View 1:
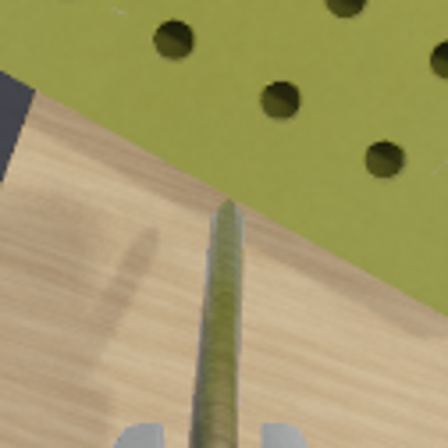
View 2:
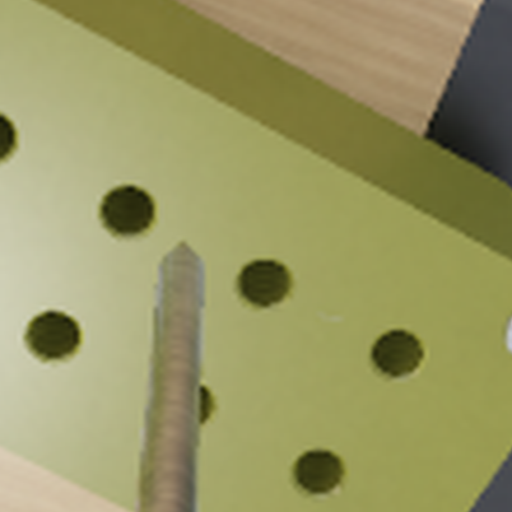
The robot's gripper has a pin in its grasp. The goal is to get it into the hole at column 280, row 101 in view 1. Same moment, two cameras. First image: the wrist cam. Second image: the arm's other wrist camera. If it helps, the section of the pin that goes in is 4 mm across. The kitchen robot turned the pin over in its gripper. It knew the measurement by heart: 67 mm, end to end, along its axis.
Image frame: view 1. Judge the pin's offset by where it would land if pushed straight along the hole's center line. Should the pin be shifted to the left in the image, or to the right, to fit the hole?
It should be shifted to the right.

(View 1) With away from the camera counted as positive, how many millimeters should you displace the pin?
-5.4 mm

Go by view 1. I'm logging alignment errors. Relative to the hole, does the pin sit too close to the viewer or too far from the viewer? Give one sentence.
It sits too far from the viewer.

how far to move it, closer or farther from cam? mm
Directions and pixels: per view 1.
closer, 5.4 mm
